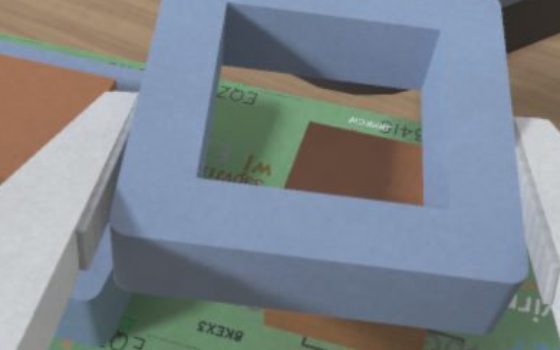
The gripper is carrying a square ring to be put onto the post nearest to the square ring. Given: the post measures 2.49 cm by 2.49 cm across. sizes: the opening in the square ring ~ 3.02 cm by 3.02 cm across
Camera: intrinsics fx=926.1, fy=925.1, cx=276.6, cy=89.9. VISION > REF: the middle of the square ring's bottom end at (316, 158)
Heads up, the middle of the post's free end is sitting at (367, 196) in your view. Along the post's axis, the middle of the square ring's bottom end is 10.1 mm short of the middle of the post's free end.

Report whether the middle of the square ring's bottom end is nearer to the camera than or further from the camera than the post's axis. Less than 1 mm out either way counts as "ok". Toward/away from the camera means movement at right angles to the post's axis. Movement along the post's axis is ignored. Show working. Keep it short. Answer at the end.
Bottom at (316, 158), post at (367, 196)
Gap along the axis ≈ 10.1 mm
Pushed straight on, it lands at (314, 203)
Its miss has a component of 12.1 px nearer to the camera
Scale that way ≈ 5.28 px/mm
Offset = 12.1 / 5.28 = 2.3 mm
Answer: Nearer

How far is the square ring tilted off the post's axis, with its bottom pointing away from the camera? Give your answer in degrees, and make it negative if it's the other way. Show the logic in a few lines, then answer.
If it were straight, the square ring would be seen about 42° from end-on
It's seen about 37° from end-on
Its rear end leans 42 - 37 = 5° nearer to the camera, so its bottom points further from the camera
Answer: 5

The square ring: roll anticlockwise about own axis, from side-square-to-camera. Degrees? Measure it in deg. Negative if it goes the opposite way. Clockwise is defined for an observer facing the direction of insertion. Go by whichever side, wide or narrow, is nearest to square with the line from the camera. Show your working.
Across its bottom, its midline runs from (145, 136) to (486, 179)
Square to the camera, that would run from (149, 122) to (486, 195)
So it's rolled about 6° anticlockwise
Answer: 6

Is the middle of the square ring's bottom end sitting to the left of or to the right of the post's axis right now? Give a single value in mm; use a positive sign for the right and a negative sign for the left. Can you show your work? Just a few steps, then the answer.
Bottom at (316, 158), post at (367, 196)
Gap along the axis ≈ 10.1 mm
Pushed straight on, it lands at (314, 203)
Its miss has a component of 53.0 px to the left
Scale that way ≈ 6.79 px/mm
Offset = 53.0 / 6.79 = 7.8 mm
Answer: -7.8

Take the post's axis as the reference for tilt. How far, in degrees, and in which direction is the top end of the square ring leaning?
6° to the right

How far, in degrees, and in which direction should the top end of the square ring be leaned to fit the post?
6° to the left

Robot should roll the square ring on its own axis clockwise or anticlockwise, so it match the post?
clockwise

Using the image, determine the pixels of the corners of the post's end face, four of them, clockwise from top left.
(309, 120), (464, 154), (436, 285), (262, 241)

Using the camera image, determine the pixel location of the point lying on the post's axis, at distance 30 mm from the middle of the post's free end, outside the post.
(384, 44)

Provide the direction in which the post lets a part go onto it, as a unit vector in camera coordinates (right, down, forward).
[0.00, 0.72, 0.70]

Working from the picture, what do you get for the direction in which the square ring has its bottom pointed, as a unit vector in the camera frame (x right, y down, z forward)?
[-0.10, 0.65, 0.75]
